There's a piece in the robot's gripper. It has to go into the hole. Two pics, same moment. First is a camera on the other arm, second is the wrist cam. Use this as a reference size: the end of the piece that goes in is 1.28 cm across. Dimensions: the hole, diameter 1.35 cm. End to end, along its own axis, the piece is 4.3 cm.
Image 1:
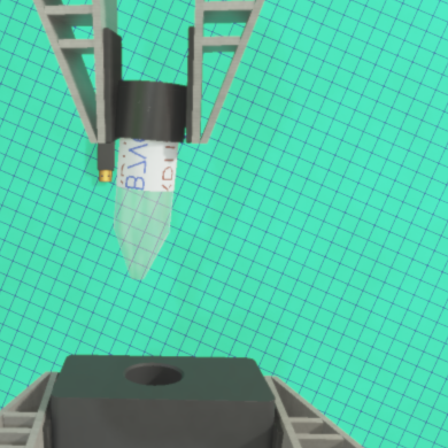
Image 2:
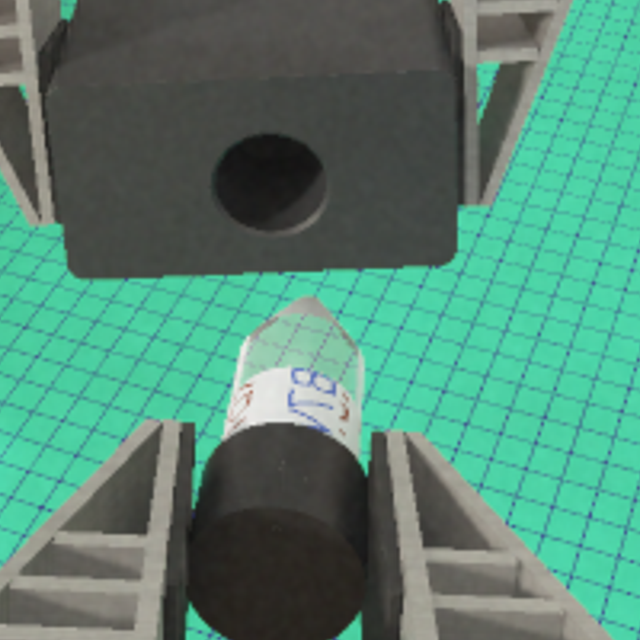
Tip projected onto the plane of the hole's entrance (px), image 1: x=135, y=369
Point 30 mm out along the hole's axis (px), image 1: x=156, y=248

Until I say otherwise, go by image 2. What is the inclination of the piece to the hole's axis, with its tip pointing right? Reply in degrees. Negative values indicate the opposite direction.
+4

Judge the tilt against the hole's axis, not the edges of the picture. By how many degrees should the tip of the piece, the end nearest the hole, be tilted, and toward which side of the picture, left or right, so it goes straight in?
4° to the left
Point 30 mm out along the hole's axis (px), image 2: x=266, y=332
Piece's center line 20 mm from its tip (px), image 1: x=144, y=191

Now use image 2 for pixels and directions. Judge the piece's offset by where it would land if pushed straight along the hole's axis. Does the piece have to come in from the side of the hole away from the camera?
Yes

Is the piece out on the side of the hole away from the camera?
Yes
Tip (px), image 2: x=308, y=308
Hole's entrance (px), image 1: x=153, y=373
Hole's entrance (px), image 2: x=270, y=186
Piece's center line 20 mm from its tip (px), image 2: x=294, y=418
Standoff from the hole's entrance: 22.6 mm
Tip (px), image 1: x=137, y=277
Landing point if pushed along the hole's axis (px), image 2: x=307, y=201

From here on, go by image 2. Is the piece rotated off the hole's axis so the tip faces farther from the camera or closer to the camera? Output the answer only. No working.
Farther

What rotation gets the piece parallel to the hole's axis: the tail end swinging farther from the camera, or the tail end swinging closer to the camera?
Farther

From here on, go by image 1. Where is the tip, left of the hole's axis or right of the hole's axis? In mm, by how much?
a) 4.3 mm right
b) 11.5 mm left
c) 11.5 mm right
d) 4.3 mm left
d

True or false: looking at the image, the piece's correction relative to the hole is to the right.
True
